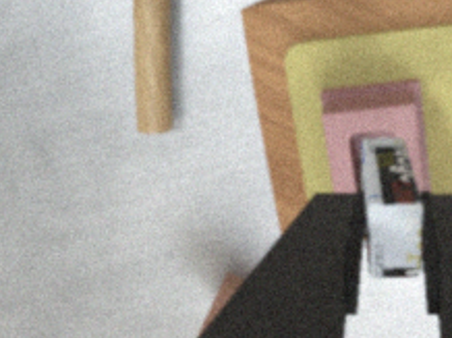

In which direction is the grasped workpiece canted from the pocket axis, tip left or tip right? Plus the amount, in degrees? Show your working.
Tip at x=383, y=169
30 mm back along its center line: x=393, y=233
If it were straight, that would be at x=380, y=228
The difference has a component of 13.7 px right
At about 5.54 px/mm, that's 13.7 / 5.54 = 2.5 mm
Its rear end leans asin(2.5 / 30) = 5° that way, so its tip points left
Final answer: left, 5°

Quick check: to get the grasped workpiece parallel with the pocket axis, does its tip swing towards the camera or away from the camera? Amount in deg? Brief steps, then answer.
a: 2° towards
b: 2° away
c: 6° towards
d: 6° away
If it were straight, the grasped workpiece would be seen about 21° from end-on
It's seen about 23° from end-on
Its rear end leans 23 - 21 = 2° away from the camera, so its tip points towards the camera
Final answer: b

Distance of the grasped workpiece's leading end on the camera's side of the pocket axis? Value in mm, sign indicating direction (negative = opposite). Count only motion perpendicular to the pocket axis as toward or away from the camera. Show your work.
Tip at x=383, y=169, pocket at x=375, y=163
Gap along the axis ≈ 30.4 mm
Pushed straight in, it lands at x=385, y=130
Its miss has a component of 33.9 px towards the camera
Scale that way ≈ 3.49 px/mm
Offset = 33.9 / 3.49 = 9.7 mm
Final answer: 9.7

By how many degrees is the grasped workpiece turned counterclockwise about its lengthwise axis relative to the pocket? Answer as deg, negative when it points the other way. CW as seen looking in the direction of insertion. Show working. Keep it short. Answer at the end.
Across its tip, its midline runs from x=361, y=170 to x=404, y=169
Matched to the pocket, that would run from x=362, y=172 to x=404, y=167
So it's rolled about 7° clockwise
Final answer: -7

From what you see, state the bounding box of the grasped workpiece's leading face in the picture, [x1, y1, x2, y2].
[361, 137, 405, 201]

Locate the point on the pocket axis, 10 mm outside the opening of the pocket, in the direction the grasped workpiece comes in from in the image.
x=374, y=176

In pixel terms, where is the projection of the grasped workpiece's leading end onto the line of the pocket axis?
x=371, y=208
